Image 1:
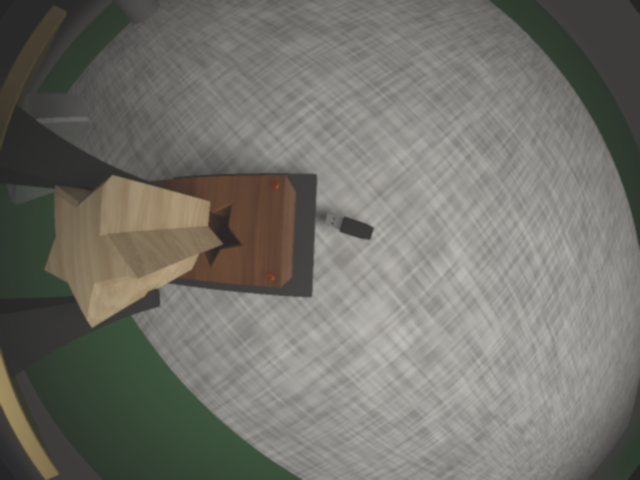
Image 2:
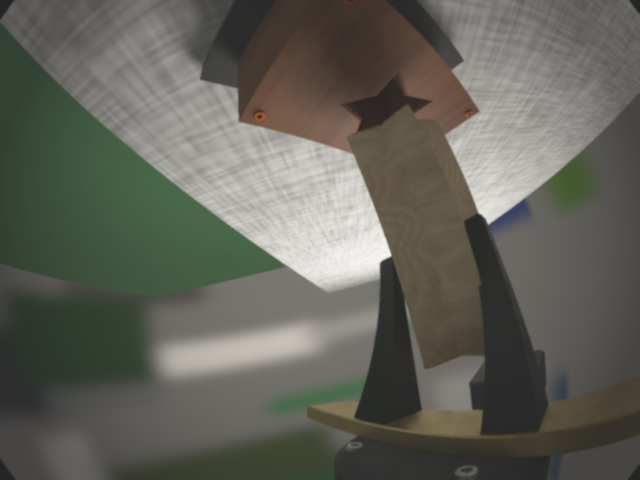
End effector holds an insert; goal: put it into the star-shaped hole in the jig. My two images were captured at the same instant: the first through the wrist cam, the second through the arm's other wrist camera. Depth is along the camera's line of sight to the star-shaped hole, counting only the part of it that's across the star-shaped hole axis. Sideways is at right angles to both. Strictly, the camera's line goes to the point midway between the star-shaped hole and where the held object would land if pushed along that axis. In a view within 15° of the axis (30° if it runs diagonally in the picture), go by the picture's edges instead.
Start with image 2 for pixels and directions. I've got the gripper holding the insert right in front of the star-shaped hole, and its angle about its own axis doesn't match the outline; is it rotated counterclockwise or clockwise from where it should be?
It's rotated 2° counterclockwise from where it should be.
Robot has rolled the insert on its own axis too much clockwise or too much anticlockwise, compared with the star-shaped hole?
anticlockwise
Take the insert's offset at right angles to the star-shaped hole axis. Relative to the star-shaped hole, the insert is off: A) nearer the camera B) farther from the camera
A
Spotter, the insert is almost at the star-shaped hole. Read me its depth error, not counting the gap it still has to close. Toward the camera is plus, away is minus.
+4.4 mm
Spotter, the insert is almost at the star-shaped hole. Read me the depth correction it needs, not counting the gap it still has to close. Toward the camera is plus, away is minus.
-4.4 mm
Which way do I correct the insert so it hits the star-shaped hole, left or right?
right
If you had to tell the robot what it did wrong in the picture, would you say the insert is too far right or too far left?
I'd say it's too far left.
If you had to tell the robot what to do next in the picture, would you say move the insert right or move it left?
I'd say move it right.
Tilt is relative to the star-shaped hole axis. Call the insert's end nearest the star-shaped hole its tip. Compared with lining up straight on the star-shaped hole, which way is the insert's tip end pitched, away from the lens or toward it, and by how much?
Toward the lens, 12°
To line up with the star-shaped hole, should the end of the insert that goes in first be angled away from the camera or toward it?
away
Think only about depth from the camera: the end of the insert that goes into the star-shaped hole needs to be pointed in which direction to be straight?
Away from the camera
